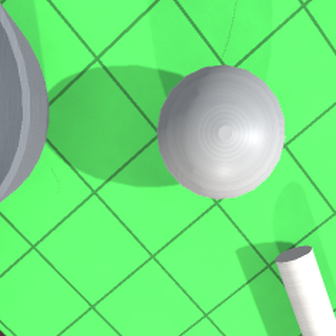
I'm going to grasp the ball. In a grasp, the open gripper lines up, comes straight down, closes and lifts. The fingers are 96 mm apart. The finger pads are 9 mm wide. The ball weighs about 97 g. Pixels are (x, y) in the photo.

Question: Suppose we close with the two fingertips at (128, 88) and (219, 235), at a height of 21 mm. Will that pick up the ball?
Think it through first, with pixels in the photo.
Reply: Way in: clear.
The fingers overlap it by 35 mm from their tips.
They meet a corner or a slope.
That's too steep for friction to hold.
Answer: No.
